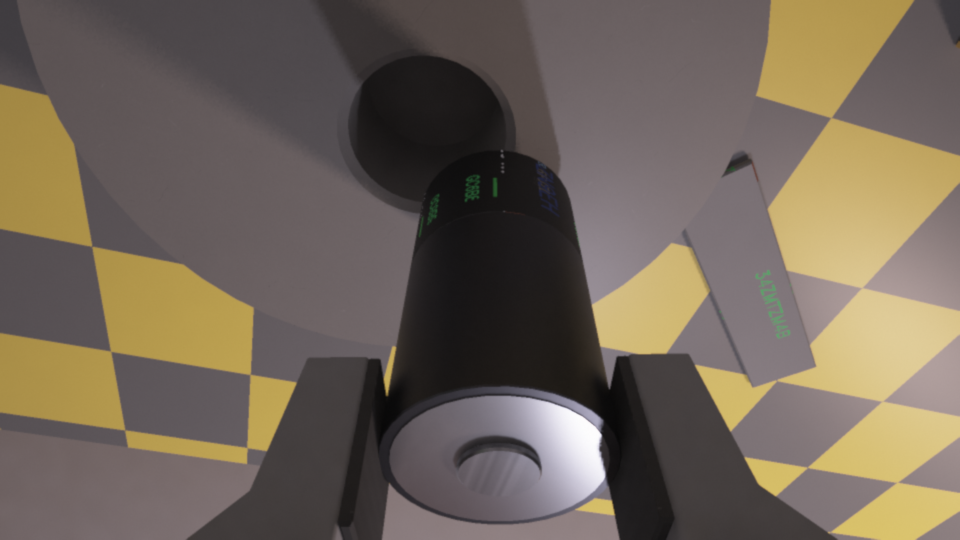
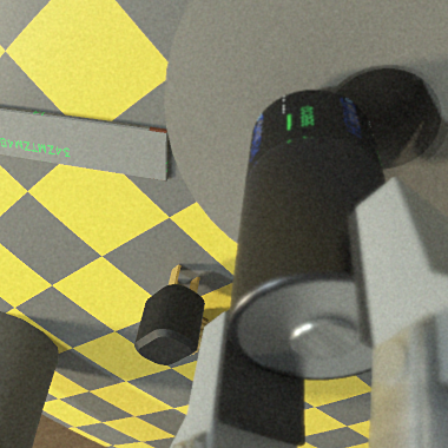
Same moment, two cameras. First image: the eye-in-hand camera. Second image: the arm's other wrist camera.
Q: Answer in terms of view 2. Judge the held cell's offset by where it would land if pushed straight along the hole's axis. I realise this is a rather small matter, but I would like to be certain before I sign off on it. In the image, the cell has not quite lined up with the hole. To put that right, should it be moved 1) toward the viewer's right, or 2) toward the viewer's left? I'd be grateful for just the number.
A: 1
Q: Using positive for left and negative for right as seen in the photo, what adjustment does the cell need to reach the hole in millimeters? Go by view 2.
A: -20.9 mm
